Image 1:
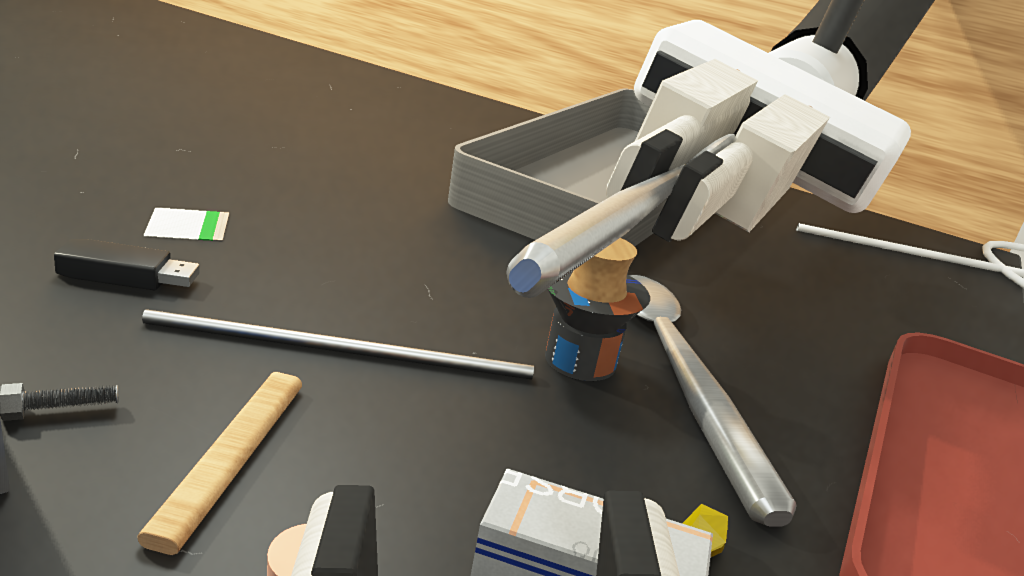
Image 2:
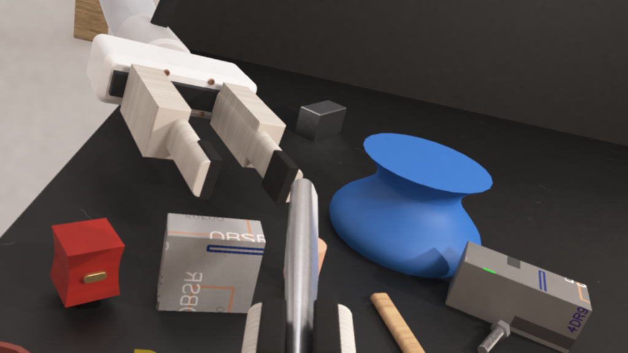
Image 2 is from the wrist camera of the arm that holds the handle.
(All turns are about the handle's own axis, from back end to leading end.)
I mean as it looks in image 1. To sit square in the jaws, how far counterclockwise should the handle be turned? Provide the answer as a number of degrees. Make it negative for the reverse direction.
20

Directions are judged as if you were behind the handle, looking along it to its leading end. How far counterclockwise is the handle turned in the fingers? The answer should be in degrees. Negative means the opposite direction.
20

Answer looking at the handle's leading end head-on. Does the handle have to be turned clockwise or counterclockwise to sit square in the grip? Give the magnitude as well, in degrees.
Counterclockwise, 20°
